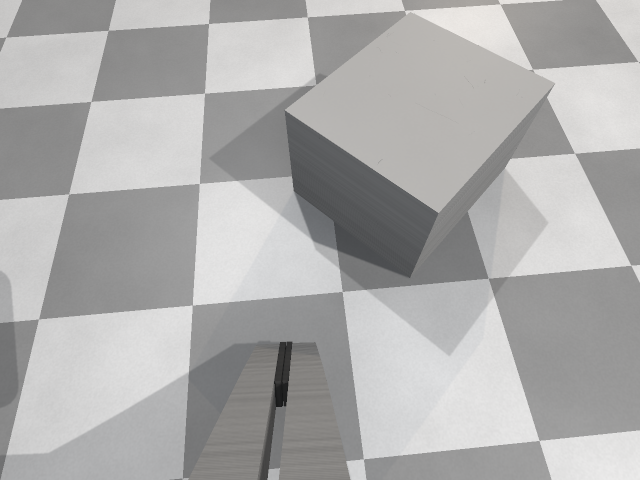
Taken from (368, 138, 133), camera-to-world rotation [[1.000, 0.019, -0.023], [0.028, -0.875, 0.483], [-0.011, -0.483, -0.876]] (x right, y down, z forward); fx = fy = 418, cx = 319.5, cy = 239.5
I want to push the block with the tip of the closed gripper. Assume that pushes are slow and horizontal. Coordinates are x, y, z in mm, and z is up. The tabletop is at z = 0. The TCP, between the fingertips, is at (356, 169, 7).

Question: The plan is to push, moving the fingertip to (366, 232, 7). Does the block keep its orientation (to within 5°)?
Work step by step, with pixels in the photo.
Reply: The push goes from (286, 352) to (325, 183).
In the photo, it goes mostly up.
The center of mass is at (410, 143). Projected to the push's height, it's at (403, 168).
The push's line passes left of the center of mass.
Pushing up, left of the center of mass, turns it clockwise.
Answer: No.
